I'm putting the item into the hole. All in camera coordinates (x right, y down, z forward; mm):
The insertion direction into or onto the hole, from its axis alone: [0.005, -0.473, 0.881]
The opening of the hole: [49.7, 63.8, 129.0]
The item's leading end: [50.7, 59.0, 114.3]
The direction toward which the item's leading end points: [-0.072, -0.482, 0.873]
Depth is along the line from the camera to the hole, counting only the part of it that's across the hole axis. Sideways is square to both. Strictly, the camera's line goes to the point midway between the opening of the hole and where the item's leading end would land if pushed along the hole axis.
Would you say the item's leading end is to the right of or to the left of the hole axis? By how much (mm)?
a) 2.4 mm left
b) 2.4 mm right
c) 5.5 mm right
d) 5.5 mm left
c

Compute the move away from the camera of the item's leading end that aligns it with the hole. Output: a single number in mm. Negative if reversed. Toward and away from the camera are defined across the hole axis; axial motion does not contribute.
9.7

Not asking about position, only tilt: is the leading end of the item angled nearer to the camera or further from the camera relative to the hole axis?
nearer

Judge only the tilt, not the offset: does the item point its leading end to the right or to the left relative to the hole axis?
left
